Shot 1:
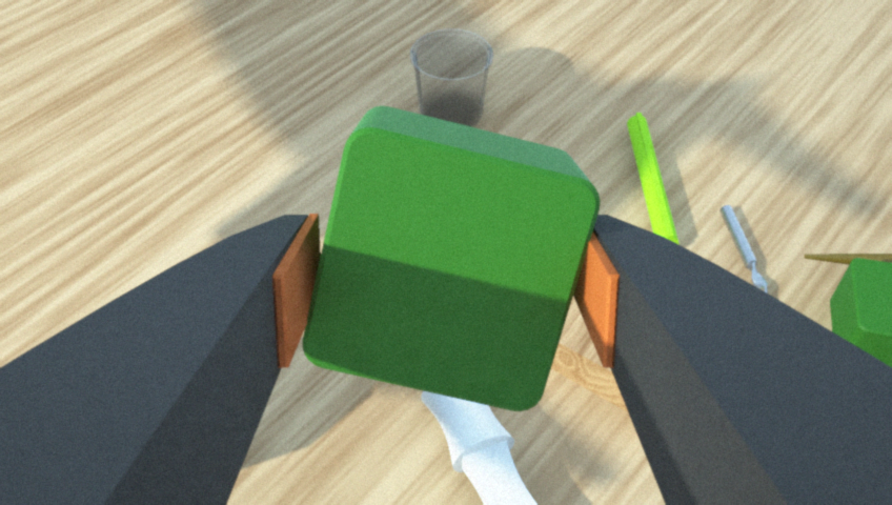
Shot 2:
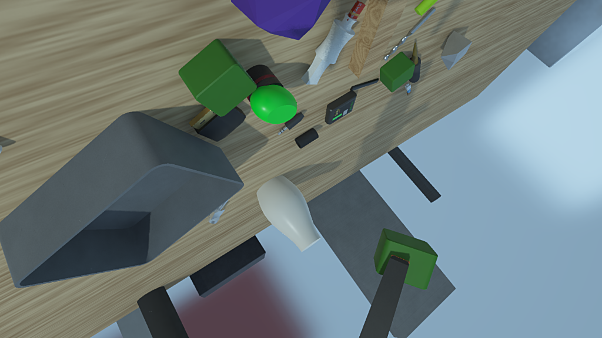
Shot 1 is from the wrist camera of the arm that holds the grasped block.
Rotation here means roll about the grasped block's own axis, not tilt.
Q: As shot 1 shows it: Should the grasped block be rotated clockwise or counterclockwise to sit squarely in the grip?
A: counterclockwise
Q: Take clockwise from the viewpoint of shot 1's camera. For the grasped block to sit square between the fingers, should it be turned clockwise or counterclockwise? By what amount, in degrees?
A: counterclockwise, 13.9°
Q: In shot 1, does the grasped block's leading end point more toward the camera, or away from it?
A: away
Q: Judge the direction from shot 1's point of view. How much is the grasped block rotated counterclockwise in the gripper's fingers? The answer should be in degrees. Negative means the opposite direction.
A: -13.9
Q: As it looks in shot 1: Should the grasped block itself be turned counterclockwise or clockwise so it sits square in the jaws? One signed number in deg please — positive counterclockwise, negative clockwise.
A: 13.9
